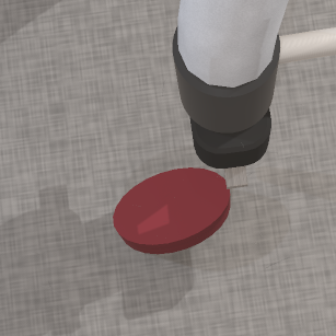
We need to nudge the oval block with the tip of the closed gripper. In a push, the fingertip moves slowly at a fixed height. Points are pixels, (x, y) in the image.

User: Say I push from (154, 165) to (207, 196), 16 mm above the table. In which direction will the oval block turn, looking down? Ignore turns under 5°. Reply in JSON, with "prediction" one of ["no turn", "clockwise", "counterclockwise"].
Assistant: {"prediction": "clockwise"}

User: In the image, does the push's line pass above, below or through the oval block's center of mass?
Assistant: Above it

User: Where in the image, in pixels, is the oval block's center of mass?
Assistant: (173, 212)
